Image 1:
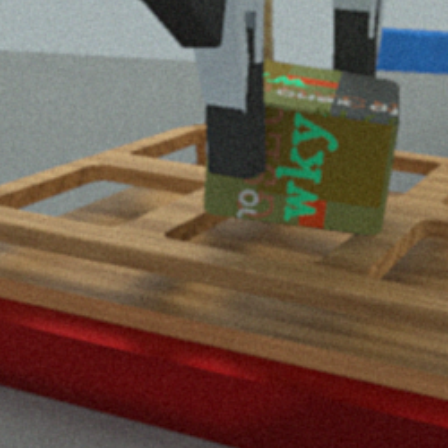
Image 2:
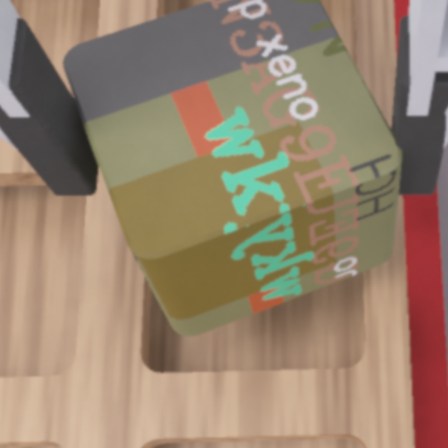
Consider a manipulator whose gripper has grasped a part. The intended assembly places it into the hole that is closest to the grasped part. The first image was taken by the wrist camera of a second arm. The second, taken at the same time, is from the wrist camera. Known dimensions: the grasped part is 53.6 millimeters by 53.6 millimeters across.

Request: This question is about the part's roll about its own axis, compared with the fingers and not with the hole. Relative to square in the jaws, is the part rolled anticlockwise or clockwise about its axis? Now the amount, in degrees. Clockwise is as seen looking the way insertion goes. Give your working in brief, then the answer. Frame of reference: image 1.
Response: Across its lower end, its midline runs from (221, 182) to (381, 204)
Square in the fingers, that would run from (234, 172) to (373, 216)
So it's rolled about 24° anticlockwise
Answer: Anticlockwise, 24°
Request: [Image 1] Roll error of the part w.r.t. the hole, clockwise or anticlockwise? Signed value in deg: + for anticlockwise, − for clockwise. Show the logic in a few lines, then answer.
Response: Across its lower end, its midline runs from (221, 182) to (381, 204)
Matched to the hole, that would run from (233, 172) to (374, 215)
So it's rolled about 22° anticlockwise
Answer: 22
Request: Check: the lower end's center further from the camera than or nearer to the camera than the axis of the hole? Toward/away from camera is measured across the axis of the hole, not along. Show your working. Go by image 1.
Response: Image 1: lower end at (302, 193), hole at (277, 222)
Image 2: lower end at (250, 206), hole at (253, 264)
Let g be the gap along the axis, d the offset away from image 1's camera, and s the offset to the right in image 1
s ≈ 8.2 mm
In image 1 it looks 9.4 mm out along the axis: 0.93 g + 0.36 d - 0.01 s = 9.4
In image 2 it looks 3.8 mm across the axis (right is positive): -0.98 d - 0.18 s = 3.8
Solving: g = 12.3 mm, d = -5.4 mm
Answer: Nearer
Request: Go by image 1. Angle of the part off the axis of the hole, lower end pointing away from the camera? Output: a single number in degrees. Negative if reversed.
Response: 4
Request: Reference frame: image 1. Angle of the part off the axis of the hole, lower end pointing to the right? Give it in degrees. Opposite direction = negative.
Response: -6
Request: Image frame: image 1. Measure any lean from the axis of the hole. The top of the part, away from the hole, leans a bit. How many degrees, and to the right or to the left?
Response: 6° to the right
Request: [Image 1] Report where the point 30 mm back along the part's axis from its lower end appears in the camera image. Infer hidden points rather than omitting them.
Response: (312, 106)
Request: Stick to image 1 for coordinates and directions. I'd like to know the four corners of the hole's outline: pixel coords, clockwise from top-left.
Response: (156, 236), (250, 188), (382, 210), (312, 266)
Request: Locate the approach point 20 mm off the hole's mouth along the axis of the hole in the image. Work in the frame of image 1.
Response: (276, 166)
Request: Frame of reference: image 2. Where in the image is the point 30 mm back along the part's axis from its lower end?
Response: (231, 124)
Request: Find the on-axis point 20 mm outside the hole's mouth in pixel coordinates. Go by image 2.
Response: (241, 231)
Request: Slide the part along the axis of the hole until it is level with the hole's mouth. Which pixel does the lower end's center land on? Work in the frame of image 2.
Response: (256, 228)
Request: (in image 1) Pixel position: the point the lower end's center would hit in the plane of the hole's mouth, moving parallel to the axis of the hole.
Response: (302, 228)
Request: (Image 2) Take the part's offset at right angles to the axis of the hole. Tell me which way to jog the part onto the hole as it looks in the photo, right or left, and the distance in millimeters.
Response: Left, 3.6 millimeters
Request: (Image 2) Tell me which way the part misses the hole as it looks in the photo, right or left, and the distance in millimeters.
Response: Right, 3.6 millimeters
